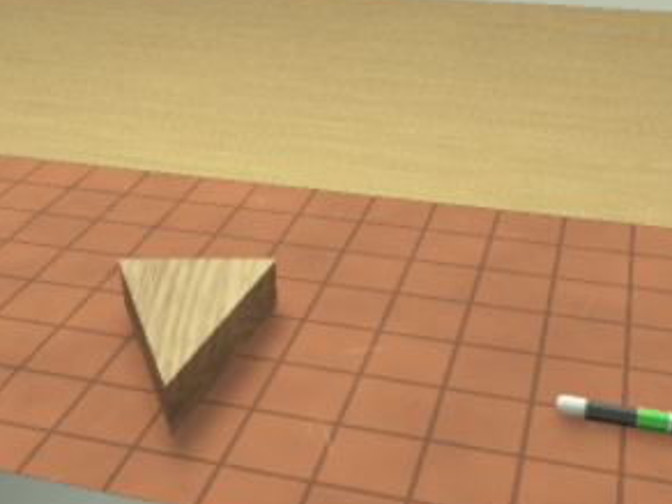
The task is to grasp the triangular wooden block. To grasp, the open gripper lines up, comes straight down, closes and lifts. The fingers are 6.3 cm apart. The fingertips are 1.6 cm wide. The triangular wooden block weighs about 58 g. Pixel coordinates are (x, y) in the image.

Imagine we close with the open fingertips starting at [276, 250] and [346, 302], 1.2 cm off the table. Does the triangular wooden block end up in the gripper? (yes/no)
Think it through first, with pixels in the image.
Way in: clear.
Between the pads: nothing. They close 0.9 cm to the side of it.
Answer: no
